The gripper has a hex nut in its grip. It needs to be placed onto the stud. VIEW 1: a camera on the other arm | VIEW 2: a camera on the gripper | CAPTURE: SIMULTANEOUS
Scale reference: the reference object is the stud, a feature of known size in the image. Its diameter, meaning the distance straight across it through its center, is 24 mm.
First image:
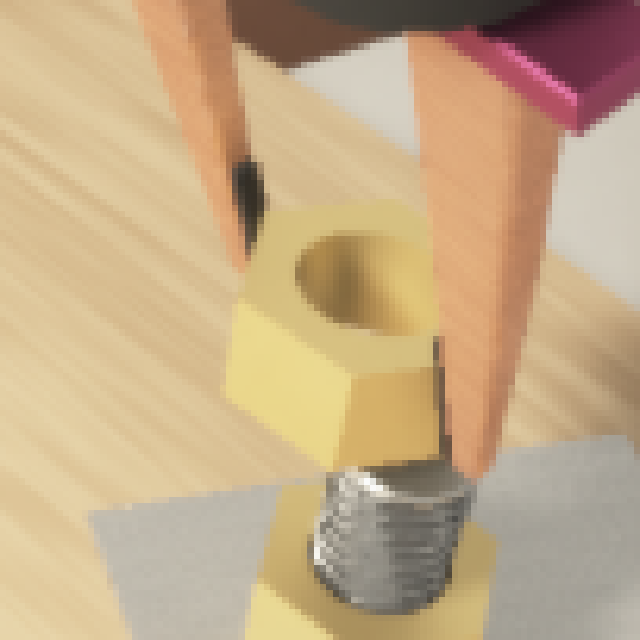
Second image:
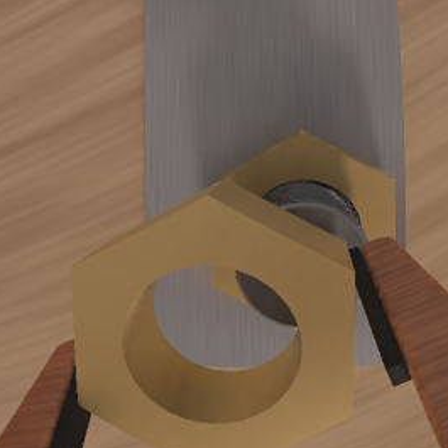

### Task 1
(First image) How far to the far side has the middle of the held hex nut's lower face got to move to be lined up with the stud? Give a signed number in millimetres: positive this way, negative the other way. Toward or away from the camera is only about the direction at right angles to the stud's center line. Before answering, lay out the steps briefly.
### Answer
The first image: leading end at [354, 378], stud at [410, 446]
The second image: leading end at [227, 305], stud at [303, 267]
Let g be the gap along the axis, d the offset away from the first image's camera, and s the offset to the right in the first image
s ≈ -11.2 mm
In the first image it looks 8.2 mm out along the axis: 0.72 g + 0.69 d + 0.02 s = 8.2
In the second image it looks -12.4 mm across the axis (right is positive): -0.86 d + 0.51 s = -12.4
Solving: g = 4.2 mm, d = 7.8 mm
=> -7.8
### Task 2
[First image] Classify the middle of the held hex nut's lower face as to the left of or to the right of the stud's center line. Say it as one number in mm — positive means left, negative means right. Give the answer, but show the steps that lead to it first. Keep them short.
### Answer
Leading end at [354, 378], stud at [410, 446]
Gap along the axis ≈ 4.1 mm
Pushed straight on, it lands at [350, 396]
Its miss has a component of 70.7 px left
Scale that way ≈ 6.31 px/mm
Offset = 70.7 / 6.31 = 11.2 mm
=> 11.2
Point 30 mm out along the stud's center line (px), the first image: [447, 305]
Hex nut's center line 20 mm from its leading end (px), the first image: [375, 284]
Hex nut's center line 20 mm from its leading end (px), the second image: [210, 347]
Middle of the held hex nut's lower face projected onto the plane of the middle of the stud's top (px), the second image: [230, 299]
